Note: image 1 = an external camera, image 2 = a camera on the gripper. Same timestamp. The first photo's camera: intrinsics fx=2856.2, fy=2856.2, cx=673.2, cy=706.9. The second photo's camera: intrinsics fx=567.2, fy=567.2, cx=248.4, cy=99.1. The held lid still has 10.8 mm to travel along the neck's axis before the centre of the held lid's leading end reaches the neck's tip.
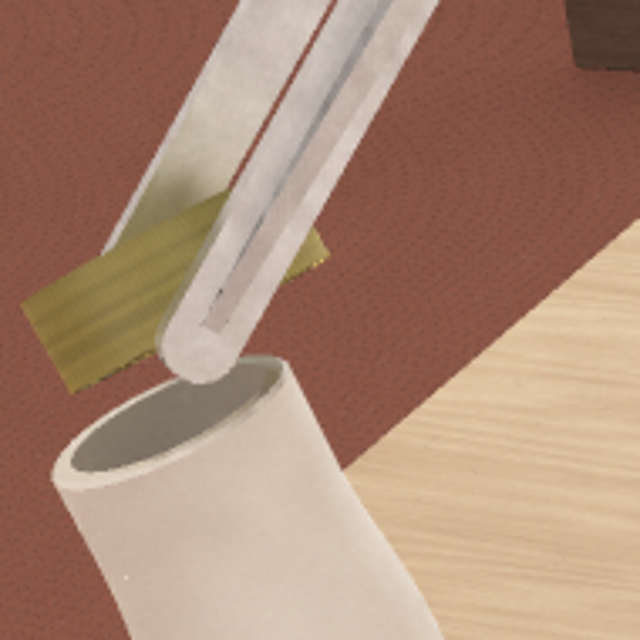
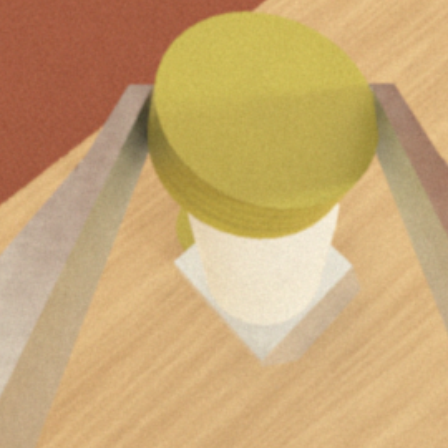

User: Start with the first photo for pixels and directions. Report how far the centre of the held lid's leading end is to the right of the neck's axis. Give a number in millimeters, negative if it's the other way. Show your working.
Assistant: Leading end at (201, 326), neck at (168, 417)
Gap along the axis ≈ 10.8 mm
Pushed straight on, it lands at (233, 387)
Its miss has a component of 71.0 px to the right
Scale that way ≈ 6.46 px/mm
Offset = 71.0 / 6.46 = 11.0 mm
So: 11.0

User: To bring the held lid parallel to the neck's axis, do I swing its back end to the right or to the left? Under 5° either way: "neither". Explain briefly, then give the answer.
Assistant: Leading end at (201, 326)
10 mm back along its center line: (169, 268)
If it were straight, that would be at (172, 268)
The difference has a component of 2.4 px to the left
At about 6.57 px/mm, that's 2.4 / 6.57 = 0.4 mm
Its back end leans asin(0.4 / 10) = 2° that way, so its leading end points to the right
So: neither

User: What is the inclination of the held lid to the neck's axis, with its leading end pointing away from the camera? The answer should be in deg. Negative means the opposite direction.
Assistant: -15
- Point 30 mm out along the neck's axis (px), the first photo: (78, 244)
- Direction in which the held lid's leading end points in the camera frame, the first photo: [0.47, 0.87, 0.18]
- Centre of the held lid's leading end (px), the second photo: (251, 138)
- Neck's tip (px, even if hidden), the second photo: (262, 122)
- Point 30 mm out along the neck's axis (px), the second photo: (262, 43)
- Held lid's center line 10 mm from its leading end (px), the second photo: (264, 114)
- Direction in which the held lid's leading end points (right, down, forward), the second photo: [-0.24, 0.54, 0.80]
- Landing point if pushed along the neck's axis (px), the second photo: (252, 162)
